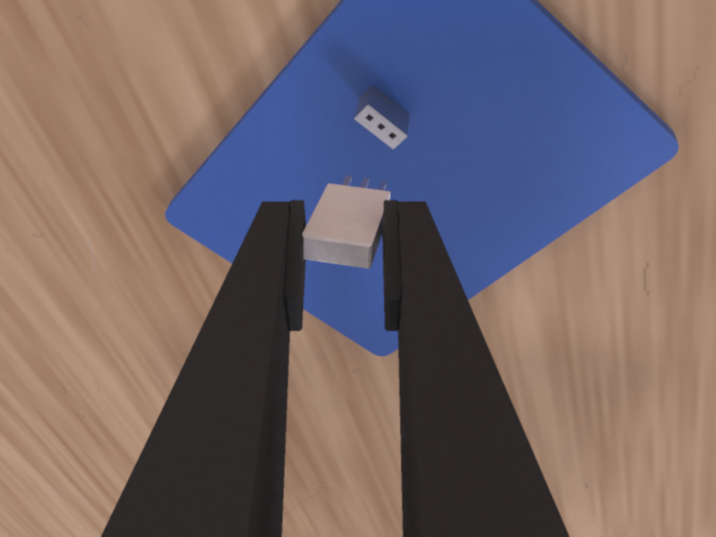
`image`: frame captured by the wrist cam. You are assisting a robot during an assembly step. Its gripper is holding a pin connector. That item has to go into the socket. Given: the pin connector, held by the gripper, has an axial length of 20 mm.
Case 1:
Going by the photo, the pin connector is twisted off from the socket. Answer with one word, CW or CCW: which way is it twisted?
CCW
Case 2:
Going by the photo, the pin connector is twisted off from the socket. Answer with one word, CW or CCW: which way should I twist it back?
CW
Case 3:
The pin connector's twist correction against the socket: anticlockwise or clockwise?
The twist correction is clockwise.
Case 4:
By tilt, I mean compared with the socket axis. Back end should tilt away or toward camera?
away
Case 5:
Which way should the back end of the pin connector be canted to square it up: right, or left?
It should be canted right.
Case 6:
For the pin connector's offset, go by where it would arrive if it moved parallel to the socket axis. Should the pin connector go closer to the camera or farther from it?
Farther
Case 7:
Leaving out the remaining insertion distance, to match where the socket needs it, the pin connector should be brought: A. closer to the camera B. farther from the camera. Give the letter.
B
